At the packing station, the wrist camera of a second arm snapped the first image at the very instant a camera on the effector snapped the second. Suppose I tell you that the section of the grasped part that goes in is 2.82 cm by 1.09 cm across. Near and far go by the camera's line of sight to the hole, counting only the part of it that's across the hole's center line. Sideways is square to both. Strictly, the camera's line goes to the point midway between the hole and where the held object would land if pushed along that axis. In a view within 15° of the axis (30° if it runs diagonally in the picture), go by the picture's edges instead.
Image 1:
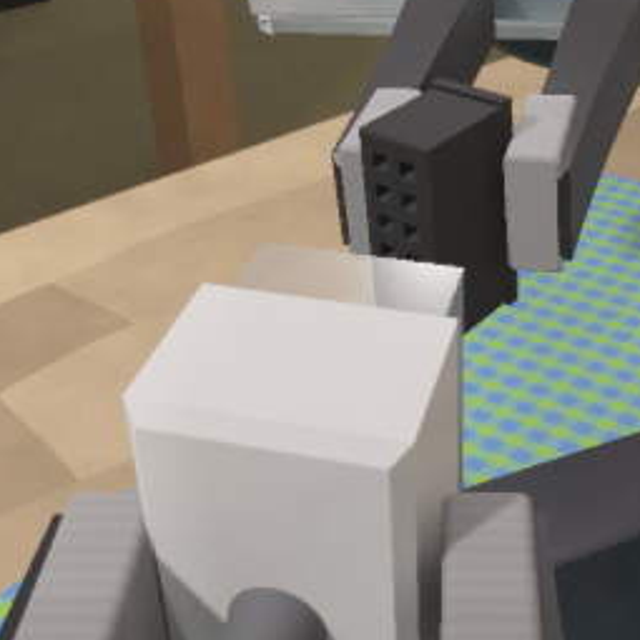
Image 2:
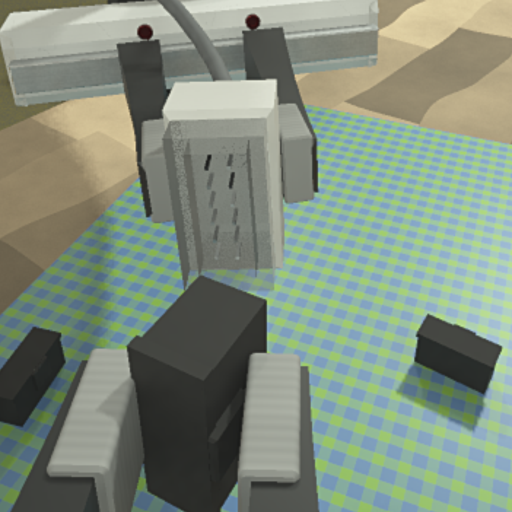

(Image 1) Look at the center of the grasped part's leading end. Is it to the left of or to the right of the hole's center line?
Left
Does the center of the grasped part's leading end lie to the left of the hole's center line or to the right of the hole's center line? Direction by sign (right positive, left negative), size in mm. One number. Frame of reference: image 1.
-4.2
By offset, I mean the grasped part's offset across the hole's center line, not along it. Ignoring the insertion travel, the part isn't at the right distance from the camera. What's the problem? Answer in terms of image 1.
It's too far from the camera.
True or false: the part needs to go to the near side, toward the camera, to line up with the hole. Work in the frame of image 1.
True
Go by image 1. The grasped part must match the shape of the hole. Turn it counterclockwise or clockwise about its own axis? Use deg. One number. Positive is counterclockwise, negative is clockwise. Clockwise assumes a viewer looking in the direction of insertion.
+4
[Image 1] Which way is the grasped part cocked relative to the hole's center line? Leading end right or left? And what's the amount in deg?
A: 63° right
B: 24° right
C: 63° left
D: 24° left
D
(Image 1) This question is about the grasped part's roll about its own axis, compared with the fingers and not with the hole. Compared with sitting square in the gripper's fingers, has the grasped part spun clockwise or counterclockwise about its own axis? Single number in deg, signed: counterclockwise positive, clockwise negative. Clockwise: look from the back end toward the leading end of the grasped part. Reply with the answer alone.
+1
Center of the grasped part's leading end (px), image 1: [399, 243]
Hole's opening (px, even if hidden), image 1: [367, 410]
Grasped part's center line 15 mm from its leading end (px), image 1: [475, 193]
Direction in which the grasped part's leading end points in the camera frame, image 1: [-0.62, 0.35, -0.70]
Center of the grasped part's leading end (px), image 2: [236, 356]
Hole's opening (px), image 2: [221, 219]
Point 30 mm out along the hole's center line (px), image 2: [198, 334]
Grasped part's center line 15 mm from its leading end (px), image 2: [177, 436]
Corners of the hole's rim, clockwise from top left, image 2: [183, 154], [246, 153], [256, 277], [199, 279]
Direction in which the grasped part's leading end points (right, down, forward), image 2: [0.44, -0.42, 0.79]
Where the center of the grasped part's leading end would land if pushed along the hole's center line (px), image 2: [251, 230]
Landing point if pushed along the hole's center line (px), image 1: [313, 424]
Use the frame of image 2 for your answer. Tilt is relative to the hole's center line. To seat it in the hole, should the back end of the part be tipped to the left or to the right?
right
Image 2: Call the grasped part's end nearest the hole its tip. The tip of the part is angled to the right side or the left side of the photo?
It is angled to the right side.
